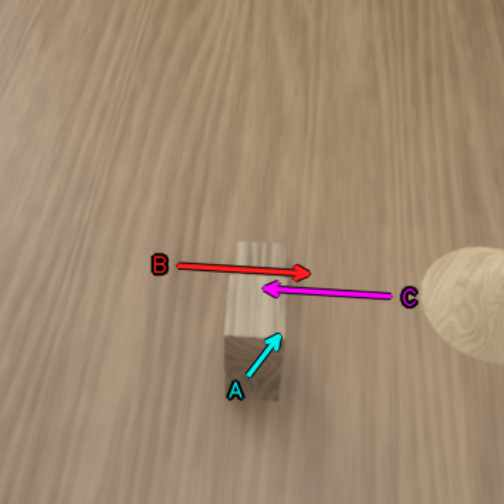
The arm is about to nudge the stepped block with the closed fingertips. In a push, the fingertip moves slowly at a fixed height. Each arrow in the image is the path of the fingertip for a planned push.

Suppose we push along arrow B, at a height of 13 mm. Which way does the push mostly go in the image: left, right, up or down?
right

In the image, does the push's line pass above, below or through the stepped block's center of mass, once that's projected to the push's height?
Above it

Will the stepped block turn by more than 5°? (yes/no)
yes
